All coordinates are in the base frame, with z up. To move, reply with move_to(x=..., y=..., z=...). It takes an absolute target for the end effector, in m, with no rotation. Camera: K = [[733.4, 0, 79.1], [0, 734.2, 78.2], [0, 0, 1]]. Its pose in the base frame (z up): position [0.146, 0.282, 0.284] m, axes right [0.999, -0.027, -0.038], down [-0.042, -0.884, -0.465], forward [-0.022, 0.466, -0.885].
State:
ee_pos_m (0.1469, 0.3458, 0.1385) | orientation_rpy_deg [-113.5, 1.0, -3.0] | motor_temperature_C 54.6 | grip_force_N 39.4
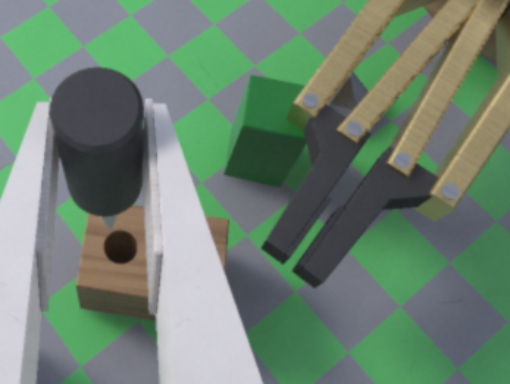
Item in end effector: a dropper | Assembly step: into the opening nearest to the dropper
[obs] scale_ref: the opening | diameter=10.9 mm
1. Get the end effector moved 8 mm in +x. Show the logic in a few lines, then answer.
Now at (0.1469, 0.3458, 0.1385)
Move by (0.0080, 0.0000, 0.0000)
x: 0.1469 + 0.0080 = 0.1549
y: 0.3458 + 0.0000 = 0.3458
z: 0.1385 + 0.0000 = 0.1385
Answer: move_to(x=0.1549, y=0.3458, z=0.1385)
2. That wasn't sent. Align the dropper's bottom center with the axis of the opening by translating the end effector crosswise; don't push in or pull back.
move_to(x=0.1502, y=0.3470, z=0.1385)
